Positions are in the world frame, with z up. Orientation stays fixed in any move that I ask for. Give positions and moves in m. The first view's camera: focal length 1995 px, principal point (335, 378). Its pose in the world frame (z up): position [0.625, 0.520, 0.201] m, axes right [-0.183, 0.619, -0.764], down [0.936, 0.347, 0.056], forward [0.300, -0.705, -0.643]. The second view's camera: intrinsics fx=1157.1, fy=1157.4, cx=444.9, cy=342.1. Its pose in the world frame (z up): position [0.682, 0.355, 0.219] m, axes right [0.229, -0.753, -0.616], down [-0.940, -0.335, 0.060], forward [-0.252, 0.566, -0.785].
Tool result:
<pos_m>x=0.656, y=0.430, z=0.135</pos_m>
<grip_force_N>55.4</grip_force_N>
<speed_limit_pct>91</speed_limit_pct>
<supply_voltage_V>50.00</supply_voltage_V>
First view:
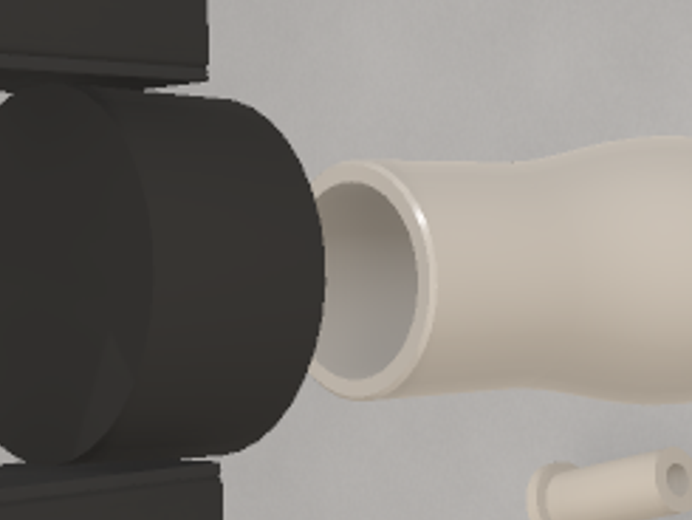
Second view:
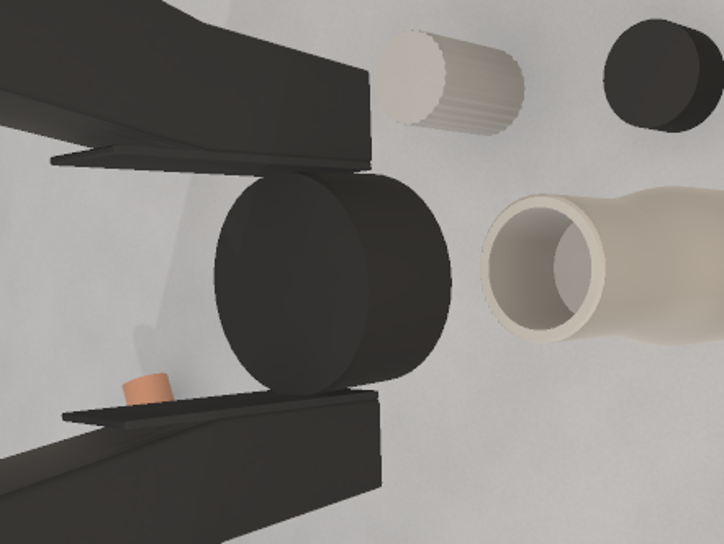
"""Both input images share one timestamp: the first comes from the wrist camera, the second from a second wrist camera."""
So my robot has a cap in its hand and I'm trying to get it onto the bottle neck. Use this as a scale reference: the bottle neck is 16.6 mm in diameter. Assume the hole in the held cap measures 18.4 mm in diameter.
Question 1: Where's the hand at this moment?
x=0.656, y=0.430, z=0.135
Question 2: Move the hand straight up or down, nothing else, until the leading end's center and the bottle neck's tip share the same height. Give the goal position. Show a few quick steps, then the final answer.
Now at x=0.656, y=0.430, z=0.135
Move by x=0.000, y=0.000, z=-0.018
x: 0.656 + 0.000 = 0.656
y: 0.430 + 0.000 = 0.430
z: 0.135 - 0.018 = 0.117
=> x=0.656, y=0.430, z=0.117
